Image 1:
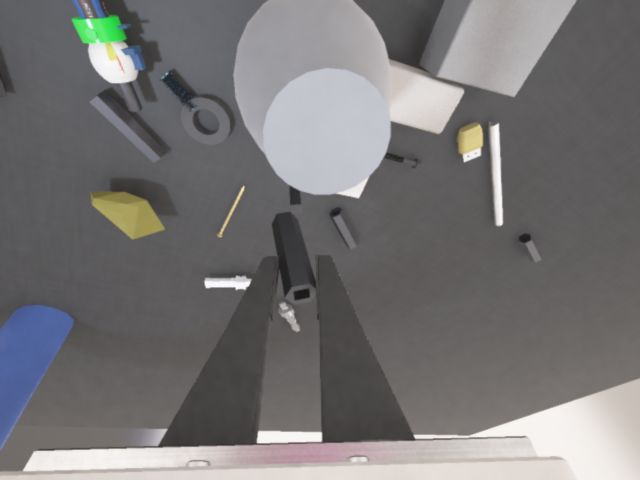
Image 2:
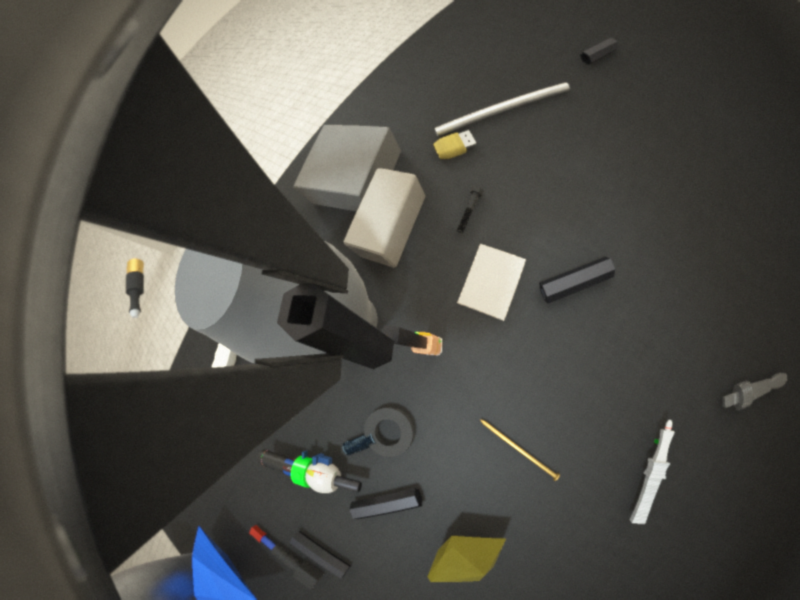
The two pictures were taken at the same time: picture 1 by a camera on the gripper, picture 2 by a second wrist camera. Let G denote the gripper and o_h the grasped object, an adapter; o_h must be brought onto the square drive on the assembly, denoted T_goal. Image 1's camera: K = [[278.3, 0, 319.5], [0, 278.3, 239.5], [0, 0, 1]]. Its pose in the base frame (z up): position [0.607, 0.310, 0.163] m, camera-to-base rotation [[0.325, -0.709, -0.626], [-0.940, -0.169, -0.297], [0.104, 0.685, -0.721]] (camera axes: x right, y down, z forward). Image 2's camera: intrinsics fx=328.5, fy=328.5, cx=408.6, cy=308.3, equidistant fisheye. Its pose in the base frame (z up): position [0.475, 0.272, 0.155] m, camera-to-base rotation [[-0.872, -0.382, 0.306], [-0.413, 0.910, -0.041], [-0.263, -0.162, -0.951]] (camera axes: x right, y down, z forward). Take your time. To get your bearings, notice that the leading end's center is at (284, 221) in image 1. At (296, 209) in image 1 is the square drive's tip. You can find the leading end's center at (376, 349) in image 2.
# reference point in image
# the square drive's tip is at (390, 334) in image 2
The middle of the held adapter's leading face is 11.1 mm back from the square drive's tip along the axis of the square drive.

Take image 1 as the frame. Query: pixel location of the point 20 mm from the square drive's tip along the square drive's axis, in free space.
(297, 232)
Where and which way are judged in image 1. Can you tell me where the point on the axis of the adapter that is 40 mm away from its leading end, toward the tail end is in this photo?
(298, 278)
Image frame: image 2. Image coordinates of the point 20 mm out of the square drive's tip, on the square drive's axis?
(371, 328)
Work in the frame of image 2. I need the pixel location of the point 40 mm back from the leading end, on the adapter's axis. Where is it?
(320, 320)
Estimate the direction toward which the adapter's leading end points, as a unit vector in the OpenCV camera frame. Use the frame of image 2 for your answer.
[0.25, 0.29, 0.92]
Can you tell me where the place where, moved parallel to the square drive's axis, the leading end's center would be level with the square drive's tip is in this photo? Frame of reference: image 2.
(386, 350)
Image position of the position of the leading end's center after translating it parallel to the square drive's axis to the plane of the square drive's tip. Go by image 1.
(284, 208)
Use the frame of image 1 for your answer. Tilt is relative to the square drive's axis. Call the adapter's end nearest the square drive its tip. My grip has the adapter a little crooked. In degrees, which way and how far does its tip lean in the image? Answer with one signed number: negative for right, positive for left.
7.6°
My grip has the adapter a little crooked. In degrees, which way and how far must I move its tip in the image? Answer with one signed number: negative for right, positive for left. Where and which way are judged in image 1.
-7.6°
